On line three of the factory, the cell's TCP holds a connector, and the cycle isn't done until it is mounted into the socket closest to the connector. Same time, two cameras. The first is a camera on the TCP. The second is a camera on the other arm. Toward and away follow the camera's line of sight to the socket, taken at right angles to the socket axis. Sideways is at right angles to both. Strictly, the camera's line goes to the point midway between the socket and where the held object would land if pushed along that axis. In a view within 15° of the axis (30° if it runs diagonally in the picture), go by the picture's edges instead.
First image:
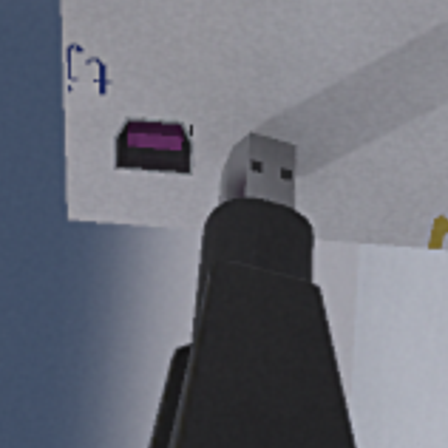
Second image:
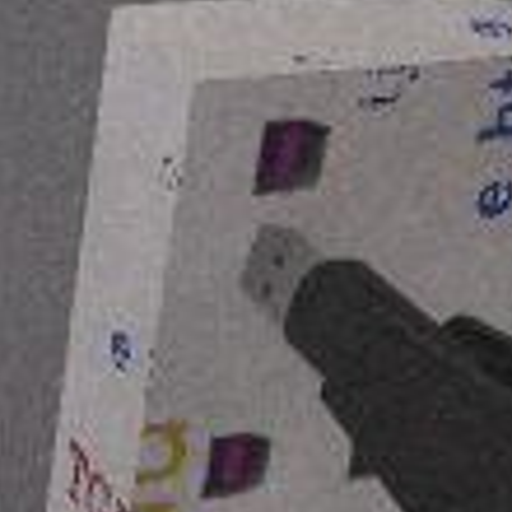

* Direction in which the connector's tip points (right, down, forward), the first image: [0.01, -0.70, 0.71]
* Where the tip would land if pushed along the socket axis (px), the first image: (263, 156)
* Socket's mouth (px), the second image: (291, 155)
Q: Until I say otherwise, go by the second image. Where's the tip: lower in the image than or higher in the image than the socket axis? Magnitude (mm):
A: Lower, 9.7 mm
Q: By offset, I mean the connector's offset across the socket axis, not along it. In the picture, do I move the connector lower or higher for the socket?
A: Move it higher in the picture.
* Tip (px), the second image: (273, 256)
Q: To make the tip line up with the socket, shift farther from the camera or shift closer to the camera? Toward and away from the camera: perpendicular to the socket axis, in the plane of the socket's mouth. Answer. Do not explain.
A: Closer
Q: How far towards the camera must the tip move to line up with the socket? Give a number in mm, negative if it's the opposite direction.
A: +8.3
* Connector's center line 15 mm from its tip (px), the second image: (340, 316)
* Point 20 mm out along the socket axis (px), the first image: (137, 276)
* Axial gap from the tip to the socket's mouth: 0.3 mm
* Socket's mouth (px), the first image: (154, 146)
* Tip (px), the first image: (263, 158)
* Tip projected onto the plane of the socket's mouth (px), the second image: (272, 255)
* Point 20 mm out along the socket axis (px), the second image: (378, 233)
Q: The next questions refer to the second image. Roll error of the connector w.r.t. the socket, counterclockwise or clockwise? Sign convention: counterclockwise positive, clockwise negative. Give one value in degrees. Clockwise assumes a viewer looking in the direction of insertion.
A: -14
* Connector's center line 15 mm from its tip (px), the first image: (257, 250)
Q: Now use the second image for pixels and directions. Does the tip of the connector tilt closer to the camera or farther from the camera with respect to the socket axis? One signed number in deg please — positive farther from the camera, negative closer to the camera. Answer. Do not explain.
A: -2
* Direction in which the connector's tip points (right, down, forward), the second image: [-0.33, -0.50, 0.80]
